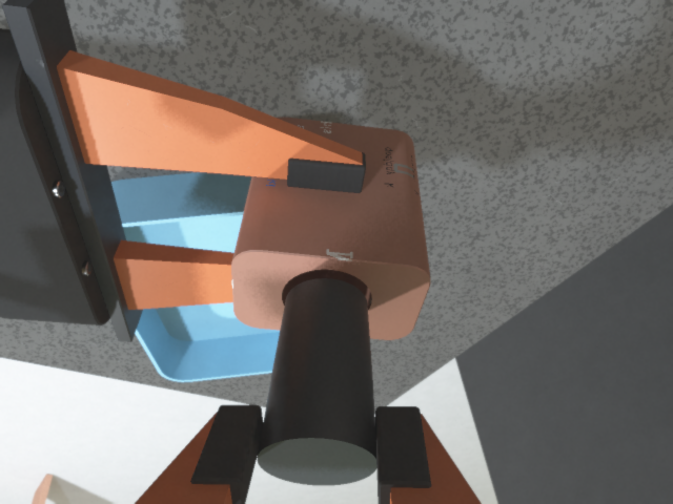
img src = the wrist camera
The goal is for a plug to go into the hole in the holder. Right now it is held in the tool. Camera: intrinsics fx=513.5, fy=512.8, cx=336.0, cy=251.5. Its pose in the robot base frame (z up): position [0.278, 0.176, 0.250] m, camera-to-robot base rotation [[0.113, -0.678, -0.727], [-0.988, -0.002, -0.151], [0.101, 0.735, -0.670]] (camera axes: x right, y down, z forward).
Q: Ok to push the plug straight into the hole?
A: Yes. It's lined up and straight, so push it straight in.

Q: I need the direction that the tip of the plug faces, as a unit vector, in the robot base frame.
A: [-0.01, -0.14, -0.99]

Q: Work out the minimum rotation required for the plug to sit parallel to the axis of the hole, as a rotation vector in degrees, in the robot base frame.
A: [0, 0, 0]

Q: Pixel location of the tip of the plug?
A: (326, 305)

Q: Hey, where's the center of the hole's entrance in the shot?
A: (326, 299)

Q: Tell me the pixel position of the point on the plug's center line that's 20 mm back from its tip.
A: (323, 365)

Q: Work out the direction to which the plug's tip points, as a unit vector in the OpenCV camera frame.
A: [0.03, -0.72, 0.69]

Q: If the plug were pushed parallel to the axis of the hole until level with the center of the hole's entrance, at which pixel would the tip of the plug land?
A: (326, 299)
